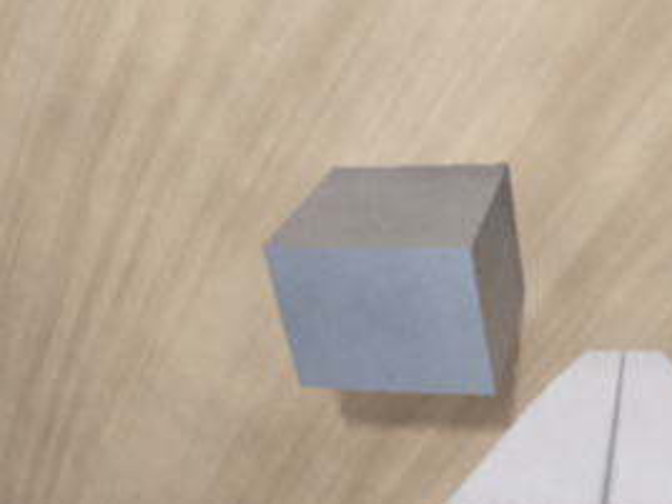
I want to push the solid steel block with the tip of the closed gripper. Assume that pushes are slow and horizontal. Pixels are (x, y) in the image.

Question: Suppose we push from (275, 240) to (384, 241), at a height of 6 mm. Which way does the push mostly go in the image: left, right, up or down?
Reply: right

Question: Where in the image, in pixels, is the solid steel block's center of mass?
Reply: (405, 273)

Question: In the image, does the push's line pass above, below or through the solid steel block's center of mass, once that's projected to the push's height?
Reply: Through it

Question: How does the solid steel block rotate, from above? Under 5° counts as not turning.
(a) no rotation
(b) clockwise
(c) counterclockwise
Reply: a
